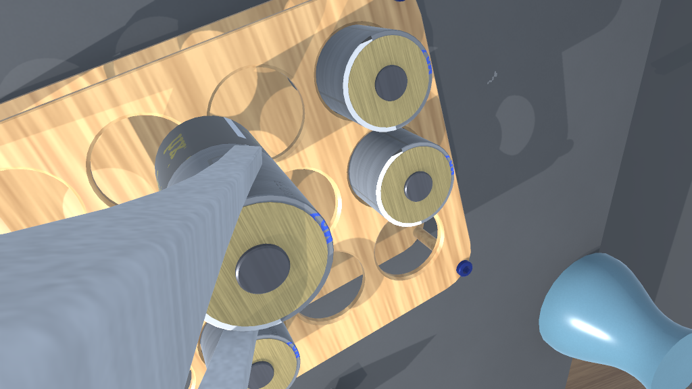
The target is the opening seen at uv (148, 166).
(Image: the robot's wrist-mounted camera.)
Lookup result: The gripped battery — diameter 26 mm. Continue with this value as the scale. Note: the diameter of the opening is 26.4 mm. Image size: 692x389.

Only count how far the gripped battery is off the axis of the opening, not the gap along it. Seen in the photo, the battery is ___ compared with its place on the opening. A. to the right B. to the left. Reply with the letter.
A
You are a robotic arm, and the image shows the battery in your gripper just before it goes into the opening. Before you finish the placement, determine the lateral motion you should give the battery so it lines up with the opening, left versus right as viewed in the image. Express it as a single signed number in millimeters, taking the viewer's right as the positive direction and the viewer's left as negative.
-14.0 mm
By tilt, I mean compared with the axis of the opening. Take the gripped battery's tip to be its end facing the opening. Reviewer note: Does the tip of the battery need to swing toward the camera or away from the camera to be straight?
The tip needs to swing 2° away from the camera.
